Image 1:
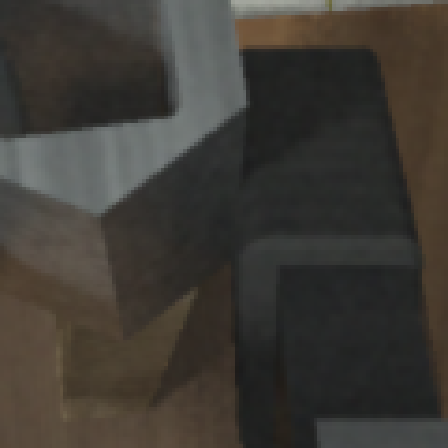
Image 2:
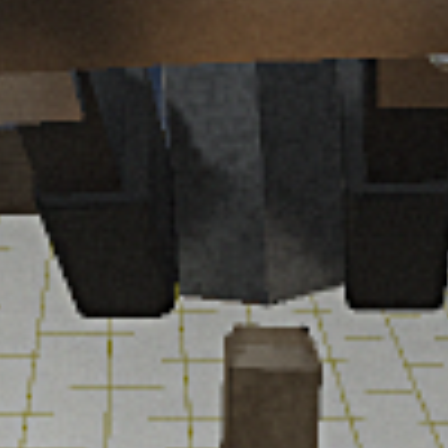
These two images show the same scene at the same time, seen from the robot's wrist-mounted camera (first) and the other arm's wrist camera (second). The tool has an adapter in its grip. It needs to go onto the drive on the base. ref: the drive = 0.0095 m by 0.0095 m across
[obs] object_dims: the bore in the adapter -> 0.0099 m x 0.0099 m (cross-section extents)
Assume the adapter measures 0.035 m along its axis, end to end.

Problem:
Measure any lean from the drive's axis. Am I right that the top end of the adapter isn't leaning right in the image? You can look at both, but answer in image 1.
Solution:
Yes

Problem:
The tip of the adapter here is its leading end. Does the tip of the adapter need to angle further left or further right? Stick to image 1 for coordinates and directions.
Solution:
Further left

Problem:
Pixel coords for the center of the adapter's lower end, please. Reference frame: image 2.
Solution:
(258, 277)

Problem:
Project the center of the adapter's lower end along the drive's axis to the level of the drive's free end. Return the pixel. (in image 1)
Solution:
(105, 232)

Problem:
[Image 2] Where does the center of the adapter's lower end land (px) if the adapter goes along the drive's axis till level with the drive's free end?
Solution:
(256, 333)

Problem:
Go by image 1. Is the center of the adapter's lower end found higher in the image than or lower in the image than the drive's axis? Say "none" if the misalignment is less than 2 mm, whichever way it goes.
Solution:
none

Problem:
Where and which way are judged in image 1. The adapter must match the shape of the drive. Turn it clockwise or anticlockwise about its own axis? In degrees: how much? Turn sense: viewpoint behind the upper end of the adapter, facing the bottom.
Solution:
clockwise, 1.1°

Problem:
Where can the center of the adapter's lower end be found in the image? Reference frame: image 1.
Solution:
(107, 212)

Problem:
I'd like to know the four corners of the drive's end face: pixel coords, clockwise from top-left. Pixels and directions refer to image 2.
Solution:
(233, 322), (307, 323), (315, 350), (238, 348)

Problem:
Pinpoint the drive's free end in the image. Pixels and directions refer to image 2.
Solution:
(273, 335)

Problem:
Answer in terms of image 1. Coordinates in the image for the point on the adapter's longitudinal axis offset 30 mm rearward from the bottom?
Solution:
(81, 69)

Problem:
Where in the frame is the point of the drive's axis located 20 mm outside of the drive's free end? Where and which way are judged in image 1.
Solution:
(143, 164)

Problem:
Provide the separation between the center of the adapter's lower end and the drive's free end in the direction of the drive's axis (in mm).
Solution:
6.0 mm

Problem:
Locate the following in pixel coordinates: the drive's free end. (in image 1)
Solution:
(128, 240)

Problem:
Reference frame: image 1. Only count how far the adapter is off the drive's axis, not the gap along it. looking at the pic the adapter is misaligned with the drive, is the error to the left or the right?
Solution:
to the left

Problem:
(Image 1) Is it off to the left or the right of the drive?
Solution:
left

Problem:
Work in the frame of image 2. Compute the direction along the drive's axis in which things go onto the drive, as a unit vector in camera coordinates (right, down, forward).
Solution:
[0.00, 0.89, 0.46]

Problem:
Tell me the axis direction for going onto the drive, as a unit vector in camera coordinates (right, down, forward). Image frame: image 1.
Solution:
[-0.08, 0.30, 0.95]

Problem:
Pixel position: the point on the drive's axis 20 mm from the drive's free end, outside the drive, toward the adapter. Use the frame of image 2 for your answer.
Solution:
(281, 146)
